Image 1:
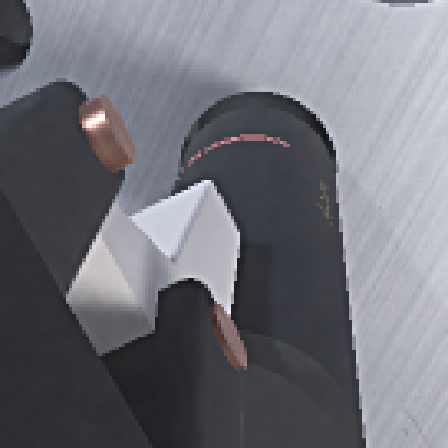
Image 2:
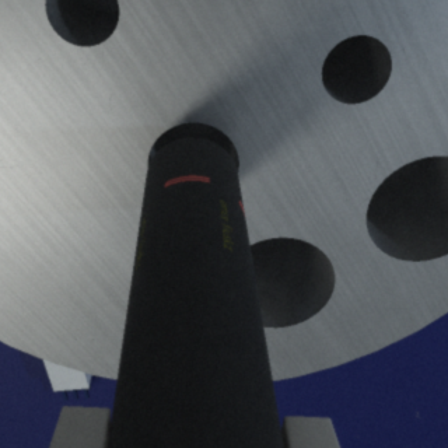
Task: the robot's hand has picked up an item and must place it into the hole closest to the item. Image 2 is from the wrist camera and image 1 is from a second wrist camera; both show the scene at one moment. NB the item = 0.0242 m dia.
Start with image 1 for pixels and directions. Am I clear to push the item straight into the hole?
Yes. It's lined up and straight, so guide it straight in.
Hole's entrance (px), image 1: (258, 168)
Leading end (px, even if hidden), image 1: (258, 181)
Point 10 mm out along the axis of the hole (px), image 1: (256, 184)
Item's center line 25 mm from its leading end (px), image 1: (252, 223)
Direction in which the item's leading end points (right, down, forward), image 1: [0.00, -0.35, 0.94]
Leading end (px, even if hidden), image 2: (192, 176)
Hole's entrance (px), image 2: (193, 165)
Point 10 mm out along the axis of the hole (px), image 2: (193, 182)
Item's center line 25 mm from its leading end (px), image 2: (192, 226)
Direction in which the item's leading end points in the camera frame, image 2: [-0.01, -0.50, 0.86]
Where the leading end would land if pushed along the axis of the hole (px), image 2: (192, 165)
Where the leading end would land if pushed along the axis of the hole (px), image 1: (259, 170)
